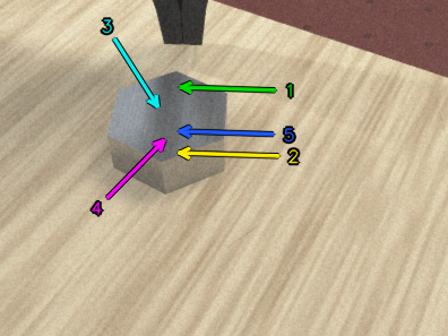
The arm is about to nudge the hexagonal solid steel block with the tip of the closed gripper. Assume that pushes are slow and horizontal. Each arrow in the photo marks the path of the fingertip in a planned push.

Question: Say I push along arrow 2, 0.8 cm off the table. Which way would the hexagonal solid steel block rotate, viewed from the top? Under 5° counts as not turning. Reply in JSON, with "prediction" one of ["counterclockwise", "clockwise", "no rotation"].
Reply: {"prediction": "clockwise"}
